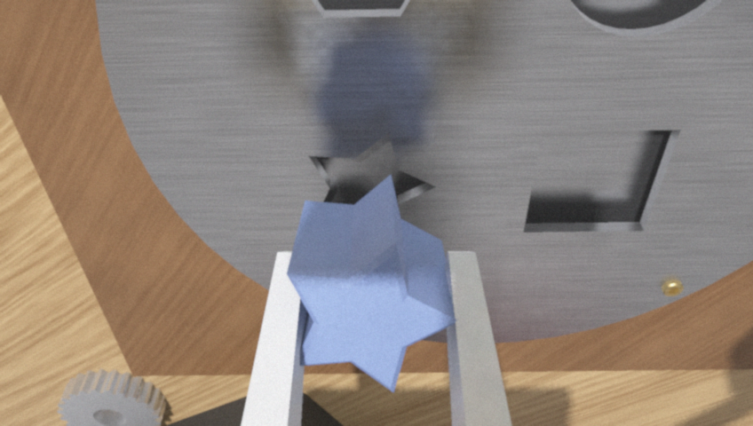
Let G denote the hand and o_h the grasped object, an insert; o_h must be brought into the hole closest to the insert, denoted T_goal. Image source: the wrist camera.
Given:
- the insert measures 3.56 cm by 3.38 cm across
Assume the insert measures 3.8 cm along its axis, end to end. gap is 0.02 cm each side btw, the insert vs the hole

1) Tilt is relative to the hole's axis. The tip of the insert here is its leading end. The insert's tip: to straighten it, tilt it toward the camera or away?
Toward, by 17.1°.
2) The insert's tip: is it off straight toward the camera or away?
Away, by 17.1°.
